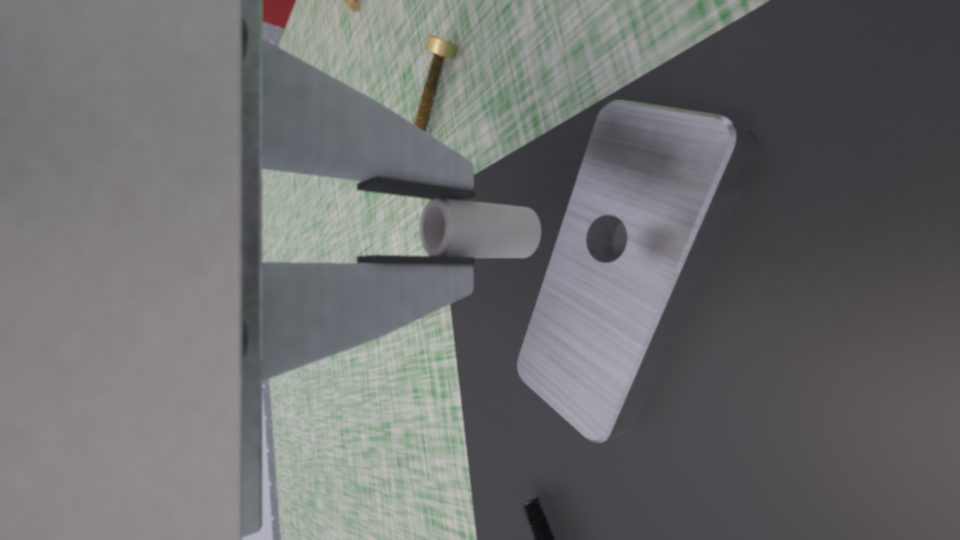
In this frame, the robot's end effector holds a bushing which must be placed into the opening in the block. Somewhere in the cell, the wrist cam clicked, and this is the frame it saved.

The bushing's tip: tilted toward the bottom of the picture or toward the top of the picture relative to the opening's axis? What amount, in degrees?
1 degree up
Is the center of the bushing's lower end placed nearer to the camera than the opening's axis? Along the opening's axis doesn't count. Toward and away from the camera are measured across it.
No
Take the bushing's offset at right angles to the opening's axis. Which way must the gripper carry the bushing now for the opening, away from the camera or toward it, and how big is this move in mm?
Toward the camera, 2 mm.
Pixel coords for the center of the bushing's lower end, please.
(522, 232)
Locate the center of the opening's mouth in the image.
(605, 238)
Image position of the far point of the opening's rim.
(586, 237)
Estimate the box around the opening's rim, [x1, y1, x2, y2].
[586, 214, 627, 263]
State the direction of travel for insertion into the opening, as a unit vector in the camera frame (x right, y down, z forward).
[0.78, 0.00, 0.63]
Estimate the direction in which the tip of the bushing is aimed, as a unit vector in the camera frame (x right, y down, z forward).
[0.79, -0.01, 0.62]
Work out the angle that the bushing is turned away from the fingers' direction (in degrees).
1
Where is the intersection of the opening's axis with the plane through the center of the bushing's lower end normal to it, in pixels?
(527, 233)
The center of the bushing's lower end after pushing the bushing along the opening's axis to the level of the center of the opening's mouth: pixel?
(600, 238)
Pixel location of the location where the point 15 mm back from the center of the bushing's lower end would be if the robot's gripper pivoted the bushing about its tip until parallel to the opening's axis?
(476, 229)
